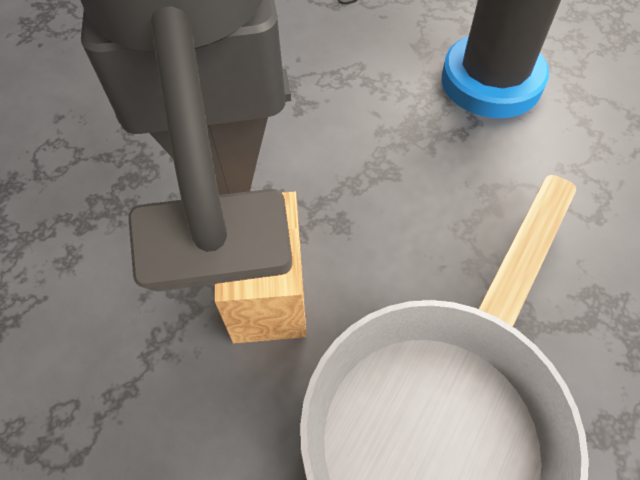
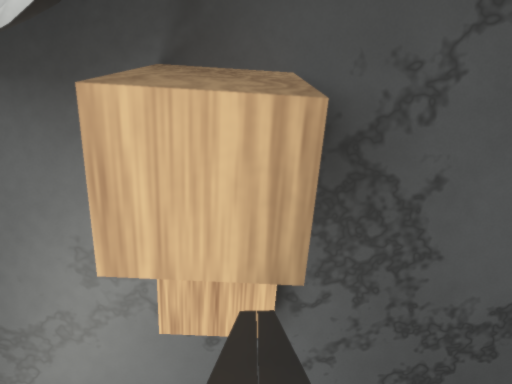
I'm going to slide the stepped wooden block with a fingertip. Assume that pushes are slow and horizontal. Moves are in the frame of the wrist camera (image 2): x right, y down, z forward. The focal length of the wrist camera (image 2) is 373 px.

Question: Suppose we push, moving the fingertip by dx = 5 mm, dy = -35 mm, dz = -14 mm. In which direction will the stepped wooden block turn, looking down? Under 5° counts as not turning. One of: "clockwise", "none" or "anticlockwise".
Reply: anticlockwise

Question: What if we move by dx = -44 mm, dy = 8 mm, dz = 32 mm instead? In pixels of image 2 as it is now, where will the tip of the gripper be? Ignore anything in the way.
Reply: [146, 316]

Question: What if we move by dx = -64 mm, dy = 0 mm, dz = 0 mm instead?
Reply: [52, 324]
